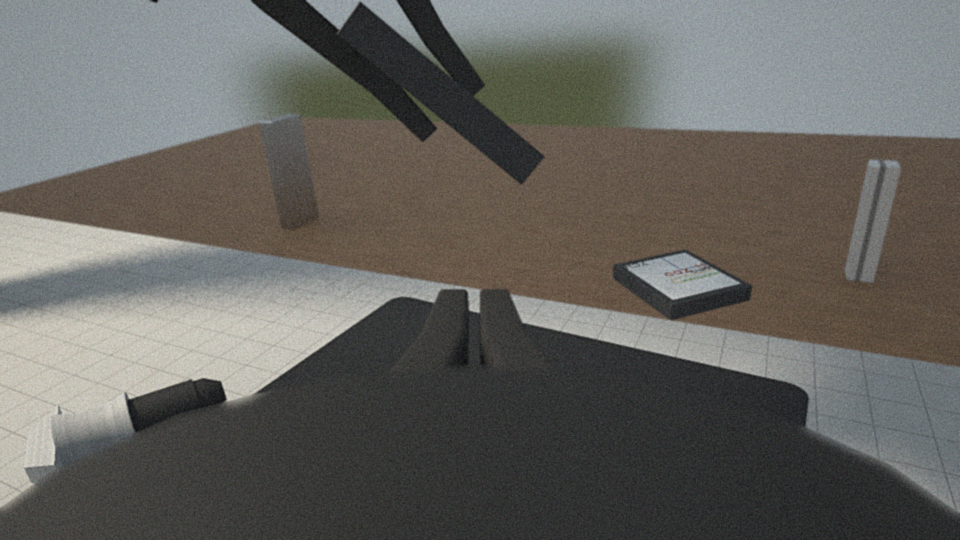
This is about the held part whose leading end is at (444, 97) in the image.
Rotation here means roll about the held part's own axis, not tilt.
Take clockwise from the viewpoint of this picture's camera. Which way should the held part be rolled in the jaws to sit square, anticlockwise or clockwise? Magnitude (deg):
clockwise, 10 degrees
